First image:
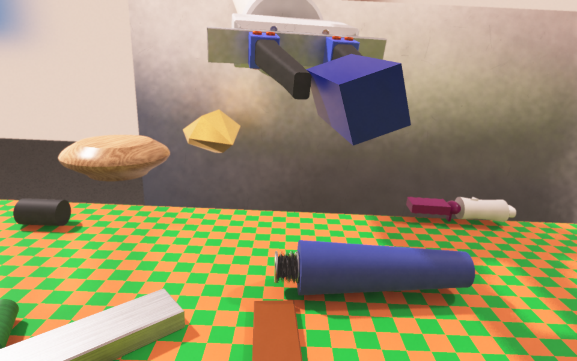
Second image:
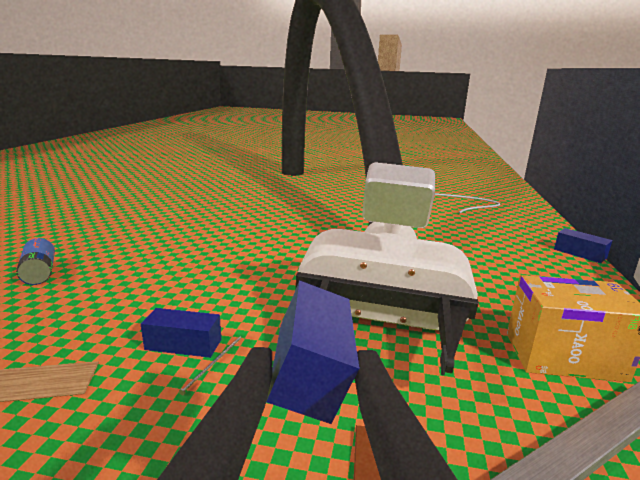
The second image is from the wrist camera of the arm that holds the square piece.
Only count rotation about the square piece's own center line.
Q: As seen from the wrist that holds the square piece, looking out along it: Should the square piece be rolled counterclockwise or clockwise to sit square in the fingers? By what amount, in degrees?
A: counterclockwise, 20°
